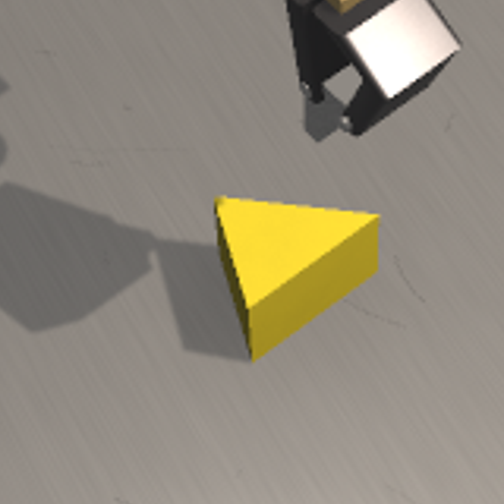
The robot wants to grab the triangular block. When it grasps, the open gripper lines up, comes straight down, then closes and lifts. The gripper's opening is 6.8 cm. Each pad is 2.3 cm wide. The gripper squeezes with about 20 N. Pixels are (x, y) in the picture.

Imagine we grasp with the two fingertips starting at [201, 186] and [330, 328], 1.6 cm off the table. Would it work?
Yes.
